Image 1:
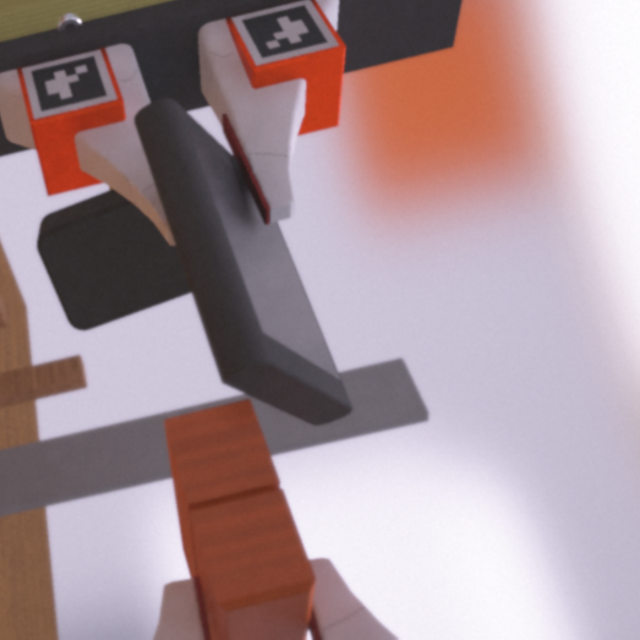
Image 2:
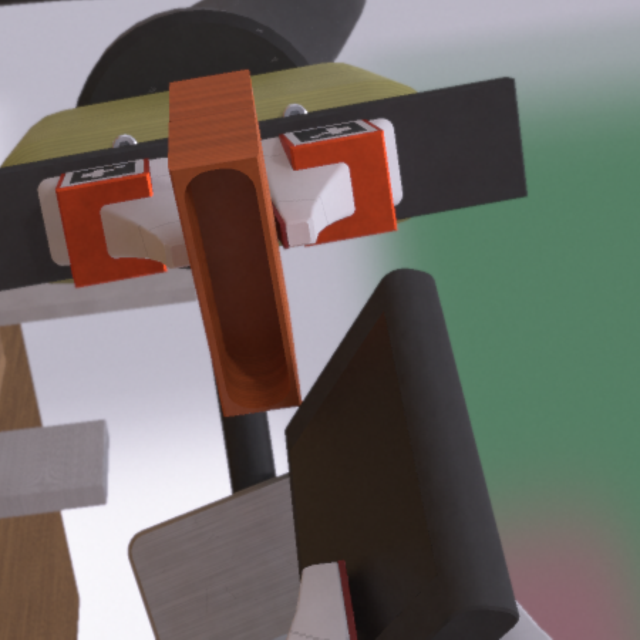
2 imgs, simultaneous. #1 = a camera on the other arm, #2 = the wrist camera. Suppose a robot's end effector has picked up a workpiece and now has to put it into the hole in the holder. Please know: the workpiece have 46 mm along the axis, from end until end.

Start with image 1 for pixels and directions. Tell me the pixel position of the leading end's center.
(294, 398)
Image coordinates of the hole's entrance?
(211, 481)
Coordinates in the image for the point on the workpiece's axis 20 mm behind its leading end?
(251, 283)
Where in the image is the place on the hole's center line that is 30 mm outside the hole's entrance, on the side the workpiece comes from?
(163, 328)
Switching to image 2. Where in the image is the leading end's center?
(353, 361)
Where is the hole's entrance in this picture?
(240, 297)
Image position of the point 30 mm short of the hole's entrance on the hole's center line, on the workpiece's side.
(252, 451)
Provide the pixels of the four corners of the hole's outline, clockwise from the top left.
(179, 175), (251, 164), (293, 402), (230, 411)
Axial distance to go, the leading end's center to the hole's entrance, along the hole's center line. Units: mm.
4.6 mm
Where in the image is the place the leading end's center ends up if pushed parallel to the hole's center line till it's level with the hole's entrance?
(349, 340)
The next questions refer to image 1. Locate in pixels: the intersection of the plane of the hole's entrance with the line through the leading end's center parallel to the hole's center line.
(304, 424)
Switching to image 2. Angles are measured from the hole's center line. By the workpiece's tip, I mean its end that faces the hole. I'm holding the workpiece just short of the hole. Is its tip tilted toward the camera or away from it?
Toward the camera.
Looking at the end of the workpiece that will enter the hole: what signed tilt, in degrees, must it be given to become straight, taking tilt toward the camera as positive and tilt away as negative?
-11°
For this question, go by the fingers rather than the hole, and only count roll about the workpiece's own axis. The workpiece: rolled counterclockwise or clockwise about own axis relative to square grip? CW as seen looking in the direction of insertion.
Clockwise
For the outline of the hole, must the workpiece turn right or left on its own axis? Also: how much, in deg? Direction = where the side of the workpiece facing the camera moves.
28 deg left
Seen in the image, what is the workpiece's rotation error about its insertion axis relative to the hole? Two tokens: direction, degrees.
clockwise 28
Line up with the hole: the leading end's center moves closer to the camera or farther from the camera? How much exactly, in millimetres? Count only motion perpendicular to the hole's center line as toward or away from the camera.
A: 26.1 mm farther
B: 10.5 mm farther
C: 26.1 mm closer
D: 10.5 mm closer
D
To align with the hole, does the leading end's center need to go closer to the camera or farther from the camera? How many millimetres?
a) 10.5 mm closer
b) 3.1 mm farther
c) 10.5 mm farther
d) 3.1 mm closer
a
